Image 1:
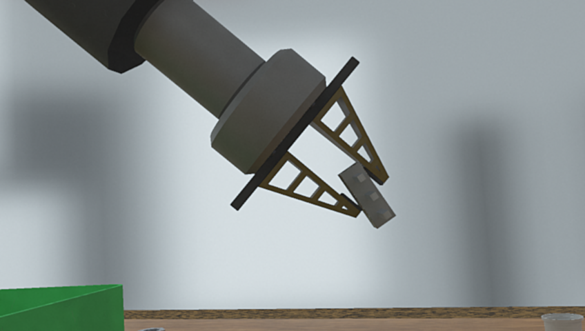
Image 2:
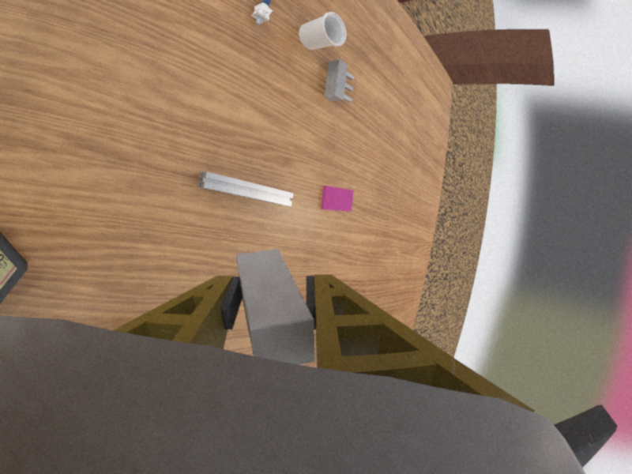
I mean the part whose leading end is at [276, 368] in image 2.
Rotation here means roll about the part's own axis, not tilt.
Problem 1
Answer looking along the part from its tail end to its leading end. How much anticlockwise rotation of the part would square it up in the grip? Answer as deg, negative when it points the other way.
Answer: -15.7
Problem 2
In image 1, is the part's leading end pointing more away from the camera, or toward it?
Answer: Toward
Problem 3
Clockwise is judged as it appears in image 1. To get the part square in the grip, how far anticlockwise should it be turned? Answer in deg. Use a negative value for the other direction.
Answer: 15.7
